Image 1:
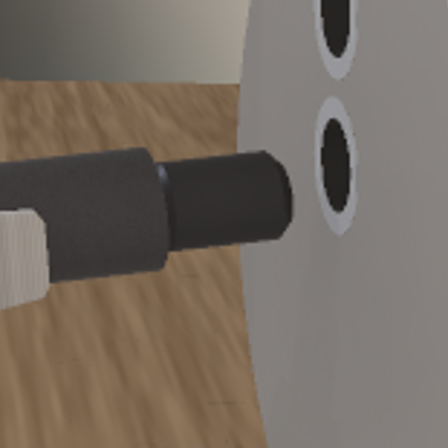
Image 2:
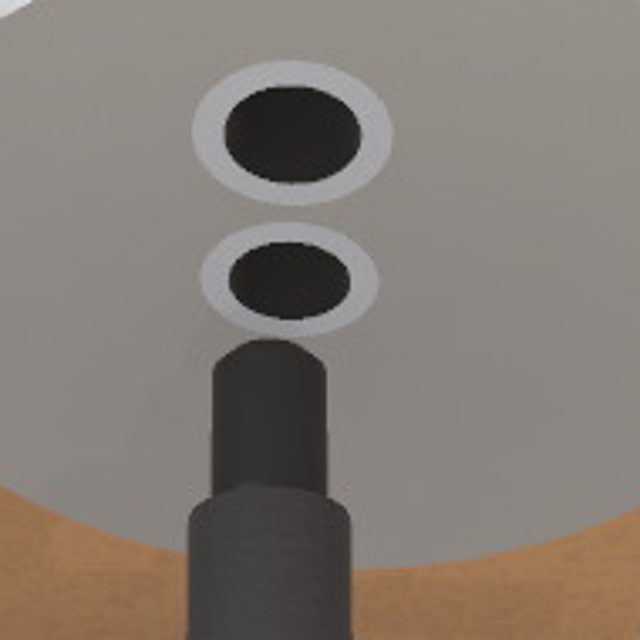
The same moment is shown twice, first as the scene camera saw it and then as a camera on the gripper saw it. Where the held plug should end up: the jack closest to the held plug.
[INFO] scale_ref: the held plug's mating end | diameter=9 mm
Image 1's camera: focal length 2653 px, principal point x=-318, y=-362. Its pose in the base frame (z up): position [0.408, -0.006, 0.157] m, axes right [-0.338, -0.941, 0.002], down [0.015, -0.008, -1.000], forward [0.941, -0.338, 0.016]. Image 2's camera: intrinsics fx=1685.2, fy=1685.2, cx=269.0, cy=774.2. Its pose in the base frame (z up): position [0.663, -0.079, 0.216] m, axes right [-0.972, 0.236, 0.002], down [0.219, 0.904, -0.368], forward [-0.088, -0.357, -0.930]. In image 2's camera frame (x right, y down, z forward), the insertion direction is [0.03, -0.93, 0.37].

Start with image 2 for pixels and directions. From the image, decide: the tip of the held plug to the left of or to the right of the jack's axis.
Left
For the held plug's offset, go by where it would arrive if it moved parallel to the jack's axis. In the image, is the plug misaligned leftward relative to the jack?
Yes
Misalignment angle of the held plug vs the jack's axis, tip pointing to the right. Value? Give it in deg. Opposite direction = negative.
-2.0
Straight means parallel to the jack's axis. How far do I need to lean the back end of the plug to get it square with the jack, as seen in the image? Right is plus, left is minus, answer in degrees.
-2.0°
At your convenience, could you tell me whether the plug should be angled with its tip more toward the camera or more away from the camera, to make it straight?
Away
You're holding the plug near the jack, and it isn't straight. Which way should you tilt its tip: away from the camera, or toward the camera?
away
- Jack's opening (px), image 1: x=335, y=165
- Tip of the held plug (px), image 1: x=283, y=193
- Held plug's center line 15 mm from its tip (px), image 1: x=140, y=209
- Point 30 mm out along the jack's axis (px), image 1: x=45, y=168
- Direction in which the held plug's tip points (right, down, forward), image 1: [0.99, -0.09, 0.11]
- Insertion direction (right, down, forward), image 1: [1.00, 0.00, 0.07]
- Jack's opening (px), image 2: x=289, y=281
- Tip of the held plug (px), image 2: x=269, y=359
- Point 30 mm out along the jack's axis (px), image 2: x=277, y=626
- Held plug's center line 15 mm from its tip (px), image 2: x=269, y=535
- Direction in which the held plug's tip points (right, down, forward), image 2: [0.00, -0.96, 0.28]
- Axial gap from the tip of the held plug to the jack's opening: 5 mm
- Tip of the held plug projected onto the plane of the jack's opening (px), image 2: x=271, y=306
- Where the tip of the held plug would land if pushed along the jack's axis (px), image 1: x=331, y=193
